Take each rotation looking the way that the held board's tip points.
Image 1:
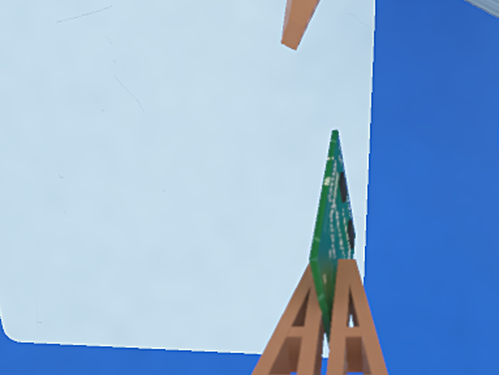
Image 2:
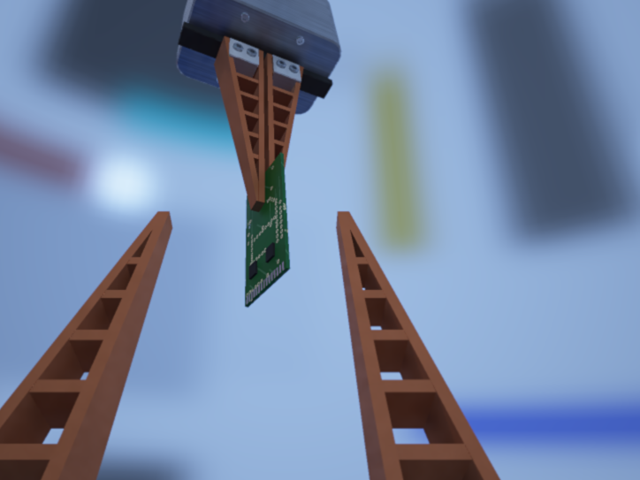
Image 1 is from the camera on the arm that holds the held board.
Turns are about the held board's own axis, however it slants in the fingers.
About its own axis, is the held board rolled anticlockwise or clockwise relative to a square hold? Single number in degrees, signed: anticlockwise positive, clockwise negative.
7
